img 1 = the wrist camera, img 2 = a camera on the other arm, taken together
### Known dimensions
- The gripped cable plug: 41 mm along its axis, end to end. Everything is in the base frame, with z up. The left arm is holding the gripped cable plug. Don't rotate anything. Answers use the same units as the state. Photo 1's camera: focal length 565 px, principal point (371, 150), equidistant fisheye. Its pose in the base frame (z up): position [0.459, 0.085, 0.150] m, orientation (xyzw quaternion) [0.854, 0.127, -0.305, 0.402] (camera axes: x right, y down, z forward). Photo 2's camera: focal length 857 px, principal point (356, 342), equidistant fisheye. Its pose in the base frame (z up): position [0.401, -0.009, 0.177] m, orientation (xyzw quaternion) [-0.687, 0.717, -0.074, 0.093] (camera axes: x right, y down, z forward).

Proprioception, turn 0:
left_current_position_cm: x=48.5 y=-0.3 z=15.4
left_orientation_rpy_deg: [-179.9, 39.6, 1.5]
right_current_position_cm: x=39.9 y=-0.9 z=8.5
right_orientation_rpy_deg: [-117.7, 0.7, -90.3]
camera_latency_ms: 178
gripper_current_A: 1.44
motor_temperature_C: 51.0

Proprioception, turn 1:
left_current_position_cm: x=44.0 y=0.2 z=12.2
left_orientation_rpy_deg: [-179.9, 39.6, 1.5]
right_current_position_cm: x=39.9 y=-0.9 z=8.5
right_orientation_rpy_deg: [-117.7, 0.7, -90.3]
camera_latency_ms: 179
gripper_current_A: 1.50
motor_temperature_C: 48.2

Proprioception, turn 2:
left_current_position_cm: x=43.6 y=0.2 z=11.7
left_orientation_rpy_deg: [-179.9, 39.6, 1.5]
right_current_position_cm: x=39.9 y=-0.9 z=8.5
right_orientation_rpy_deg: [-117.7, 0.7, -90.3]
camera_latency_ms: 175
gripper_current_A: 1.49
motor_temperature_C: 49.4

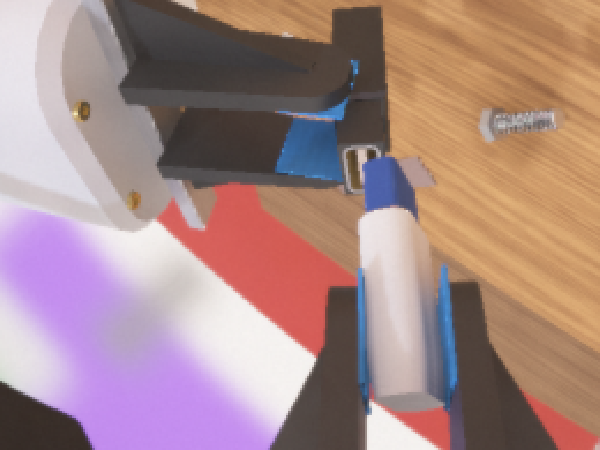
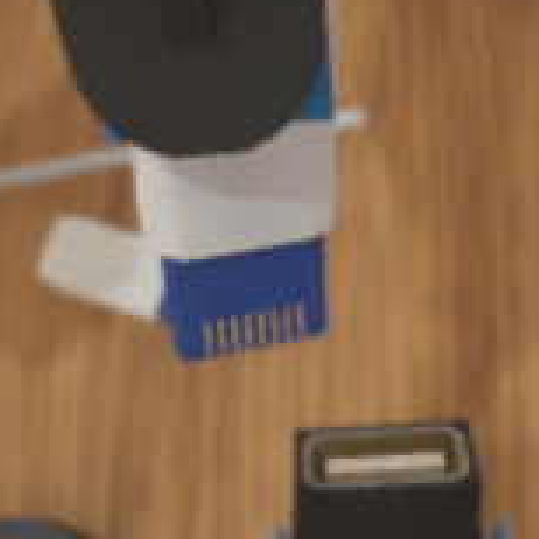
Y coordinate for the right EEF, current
-0.9 cm
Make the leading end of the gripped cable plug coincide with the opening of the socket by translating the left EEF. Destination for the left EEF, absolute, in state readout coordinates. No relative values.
x=42.5 y=-1.0 z=11.1
